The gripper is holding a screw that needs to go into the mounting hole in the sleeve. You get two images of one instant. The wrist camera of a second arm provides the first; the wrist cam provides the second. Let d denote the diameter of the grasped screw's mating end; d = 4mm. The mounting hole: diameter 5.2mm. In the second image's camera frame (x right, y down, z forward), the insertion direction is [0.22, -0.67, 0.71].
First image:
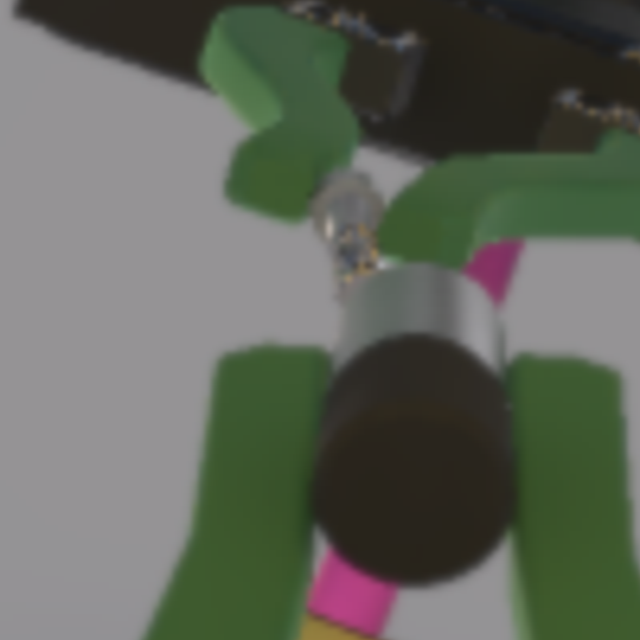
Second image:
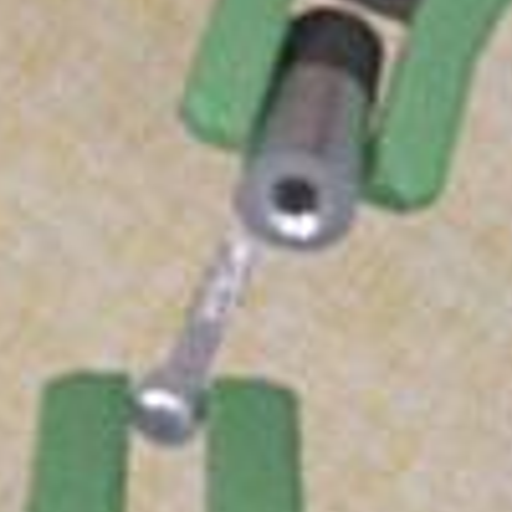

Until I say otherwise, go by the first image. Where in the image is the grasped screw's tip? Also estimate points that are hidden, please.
(363, 296)
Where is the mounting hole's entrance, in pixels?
(419, 344)
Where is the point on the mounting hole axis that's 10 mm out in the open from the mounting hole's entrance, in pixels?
(421, 299)
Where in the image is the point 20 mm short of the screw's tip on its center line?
(348, 213)
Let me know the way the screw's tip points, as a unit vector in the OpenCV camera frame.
[0.07, 0.36, -0.93]
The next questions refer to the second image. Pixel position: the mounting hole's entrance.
(294, 204)
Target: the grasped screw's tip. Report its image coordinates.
(236, 249)
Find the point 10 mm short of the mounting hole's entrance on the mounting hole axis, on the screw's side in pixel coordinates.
(279, 272)
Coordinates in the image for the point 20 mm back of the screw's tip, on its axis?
(172, 398)
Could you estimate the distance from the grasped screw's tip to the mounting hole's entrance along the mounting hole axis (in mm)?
8.5 mm
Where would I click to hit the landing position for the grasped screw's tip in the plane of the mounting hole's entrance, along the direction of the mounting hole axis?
(251, 193)
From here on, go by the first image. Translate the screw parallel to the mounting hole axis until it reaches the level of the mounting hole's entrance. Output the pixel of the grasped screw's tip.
(358, 334)
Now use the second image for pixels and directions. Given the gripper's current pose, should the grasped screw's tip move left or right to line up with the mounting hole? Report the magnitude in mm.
right, 4.3 mm
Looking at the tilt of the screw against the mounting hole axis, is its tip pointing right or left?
right
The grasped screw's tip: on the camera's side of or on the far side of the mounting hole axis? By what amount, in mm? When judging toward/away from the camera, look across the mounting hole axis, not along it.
camera's side, 0.1 mm
